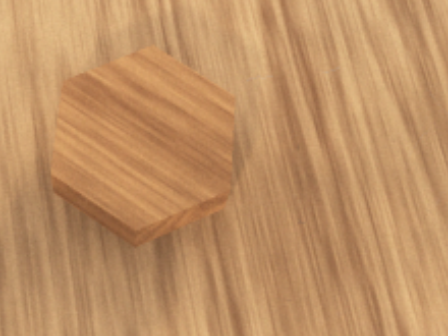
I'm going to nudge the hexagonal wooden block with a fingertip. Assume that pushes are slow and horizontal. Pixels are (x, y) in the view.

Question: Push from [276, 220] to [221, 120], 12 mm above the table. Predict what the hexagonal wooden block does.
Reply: It slides, and turns counterclockwise by about 20° (seen from above).
